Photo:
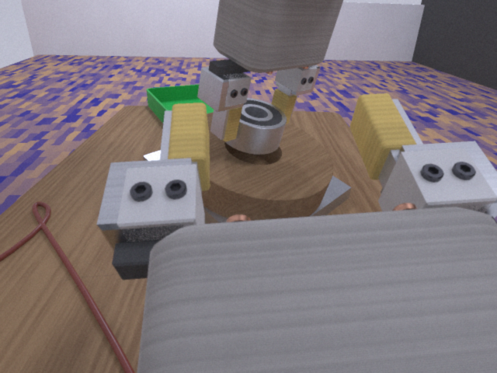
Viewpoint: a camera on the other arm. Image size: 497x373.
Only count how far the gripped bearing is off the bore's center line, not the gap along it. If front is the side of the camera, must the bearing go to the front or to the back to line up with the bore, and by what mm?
To the back, 5.3 mm.
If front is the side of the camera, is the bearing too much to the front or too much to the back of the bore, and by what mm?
Too much to the front, 5.3 mm.
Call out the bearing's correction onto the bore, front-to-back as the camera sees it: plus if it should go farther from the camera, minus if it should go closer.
+5.3 mm
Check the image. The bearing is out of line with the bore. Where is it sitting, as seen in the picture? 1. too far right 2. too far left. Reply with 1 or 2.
2
